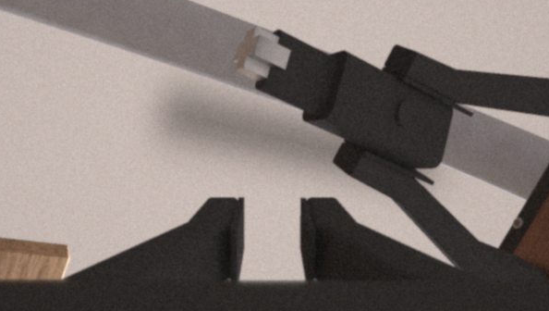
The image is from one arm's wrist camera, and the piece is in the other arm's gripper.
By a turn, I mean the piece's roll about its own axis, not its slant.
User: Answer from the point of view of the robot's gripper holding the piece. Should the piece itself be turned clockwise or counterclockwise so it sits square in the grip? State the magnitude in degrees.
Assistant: counterclockwise, 23 deg
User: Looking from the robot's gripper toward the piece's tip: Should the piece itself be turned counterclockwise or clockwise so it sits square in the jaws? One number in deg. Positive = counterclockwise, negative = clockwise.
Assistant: 23
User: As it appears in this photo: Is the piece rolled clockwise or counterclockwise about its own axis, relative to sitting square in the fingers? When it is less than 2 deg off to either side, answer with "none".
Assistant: counterclockwise
